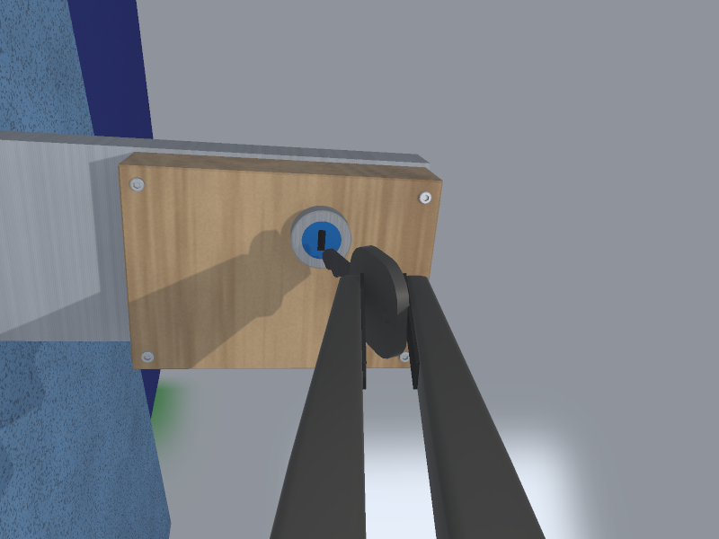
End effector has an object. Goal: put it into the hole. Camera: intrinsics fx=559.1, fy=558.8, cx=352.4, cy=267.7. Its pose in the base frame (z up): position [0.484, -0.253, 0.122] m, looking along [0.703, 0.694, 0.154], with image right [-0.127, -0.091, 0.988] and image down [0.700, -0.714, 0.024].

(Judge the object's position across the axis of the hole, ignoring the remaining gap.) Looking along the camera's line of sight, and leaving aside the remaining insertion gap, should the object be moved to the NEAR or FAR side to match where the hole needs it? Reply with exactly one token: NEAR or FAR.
NEAR
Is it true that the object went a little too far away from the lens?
Yes
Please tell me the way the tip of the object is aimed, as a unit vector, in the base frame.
[0.38, 0.87, -0.30]
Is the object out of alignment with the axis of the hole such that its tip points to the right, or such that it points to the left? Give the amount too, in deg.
Left, 17 degrees
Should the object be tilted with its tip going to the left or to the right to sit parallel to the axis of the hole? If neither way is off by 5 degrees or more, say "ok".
Right
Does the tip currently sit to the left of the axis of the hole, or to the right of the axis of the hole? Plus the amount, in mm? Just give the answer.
0.0 mm
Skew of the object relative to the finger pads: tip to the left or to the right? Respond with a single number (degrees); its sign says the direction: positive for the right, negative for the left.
-25
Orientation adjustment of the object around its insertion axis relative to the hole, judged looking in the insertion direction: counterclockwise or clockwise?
clockwise
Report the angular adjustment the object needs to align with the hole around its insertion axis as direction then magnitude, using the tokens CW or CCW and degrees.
CW 4
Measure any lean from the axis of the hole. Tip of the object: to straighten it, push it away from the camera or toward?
Away
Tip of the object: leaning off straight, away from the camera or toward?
Toward
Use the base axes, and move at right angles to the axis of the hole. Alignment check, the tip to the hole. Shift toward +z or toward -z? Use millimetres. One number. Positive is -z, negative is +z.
0.6
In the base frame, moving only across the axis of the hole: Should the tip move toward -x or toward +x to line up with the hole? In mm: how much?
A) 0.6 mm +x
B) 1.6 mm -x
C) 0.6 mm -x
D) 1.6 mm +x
B
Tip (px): (325, 255)
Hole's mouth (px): (321, 240)
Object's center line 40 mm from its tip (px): (389, 312)
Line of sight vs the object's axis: 31 degrees
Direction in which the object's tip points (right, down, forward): [-0.43, -0.36, 0.83]
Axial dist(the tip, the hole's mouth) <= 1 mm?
No
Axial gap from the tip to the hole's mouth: 8.9 mm
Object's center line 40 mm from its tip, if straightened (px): (340, 313)
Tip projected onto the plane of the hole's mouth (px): (323, 245)
